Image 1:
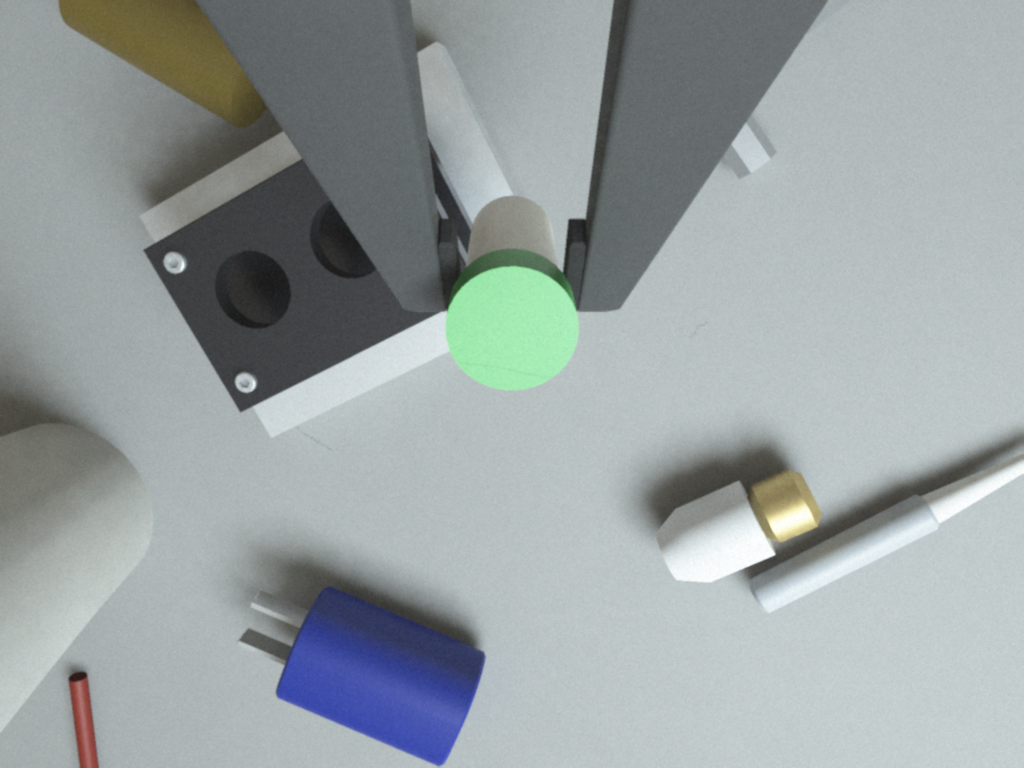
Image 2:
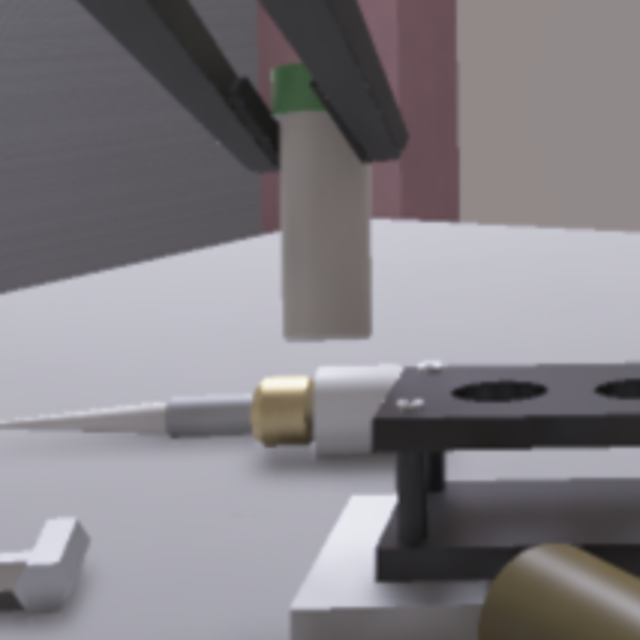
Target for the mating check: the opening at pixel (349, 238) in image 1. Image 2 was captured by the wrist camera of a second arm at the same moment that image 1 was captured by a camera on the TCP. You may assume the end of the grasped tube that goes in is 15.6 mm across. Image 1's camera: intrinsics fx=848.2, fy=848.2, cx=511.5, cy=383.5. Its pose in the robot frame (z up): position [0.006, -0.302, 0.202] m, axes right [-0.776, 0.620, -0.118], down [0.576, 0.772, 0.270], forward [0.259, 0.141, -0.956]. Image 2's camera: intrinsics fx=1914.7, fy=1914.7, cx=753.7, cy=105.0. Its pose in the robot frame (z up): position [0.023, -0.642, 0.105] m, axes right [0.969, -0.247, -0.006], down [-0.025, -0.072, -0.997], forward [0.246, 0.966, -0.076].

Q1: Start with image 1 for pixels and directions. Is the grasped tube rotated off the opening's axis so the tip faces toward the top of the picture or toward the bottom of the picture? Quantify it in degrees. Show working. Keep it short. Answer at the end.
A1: Tip at (511, 234)
30 mm back along its center line: (511, 287)
If it were straight, that would be at (489, 254)
The difference has a component of 33.2 px toward the bottom of the picture
At about 6.31 px/mm, that's 33.2 / 6.31 = 5.3 mm
Its back end leans asin(5.3 / 30) = 10° that way, so its tip points toward the top of the picture
So: Up, 10°

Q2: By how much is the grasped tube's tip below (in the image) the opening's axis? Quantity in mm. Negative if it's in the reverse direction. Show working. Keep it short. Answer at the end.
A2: Tip at (511, 234), opening at (349, 238)
Gap along the axis ≈ 6.3 mm
Pushed straight in, it lands at (515, 231)
Its miss has a component of 8.5 px toward the top of the picture
Scale that way ≈ 5.03 px/mm
Offset = 8.5 / 5.03 = 1.7 mm
So: -1.7

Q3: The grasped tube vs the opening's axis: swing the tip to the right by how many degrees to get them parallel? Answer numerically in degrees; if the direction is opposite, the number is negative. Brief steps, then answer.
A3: Tip at (511, 234)
30 mm back along its center line: (511, 287)
If it were straight, that would be at (489, 254)
The difference has a component of 21.9 px to the right
At about 6.26 px/mm, that's 21.9 / 6.26 = 3.5 mm
Its back end leans asin(3.5 / 30) = 7° that way, so its tip points to the left
So: 7
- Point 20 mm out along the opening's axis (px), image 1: (315, 249)
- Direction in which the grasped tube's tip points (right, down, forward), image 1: [0.00, -0.44, 0.90]
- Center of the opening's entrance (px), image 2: (499, 391)
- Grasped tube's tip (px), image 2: (327, 340)
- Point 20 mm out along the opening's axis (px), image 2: (498, 274)
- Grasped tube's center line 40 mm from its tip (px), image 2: (325, 115)
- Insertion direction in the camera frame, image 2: [0.01, 1.00, 0.08]
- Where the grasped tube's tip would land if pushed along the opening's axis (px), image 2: (328, 376)
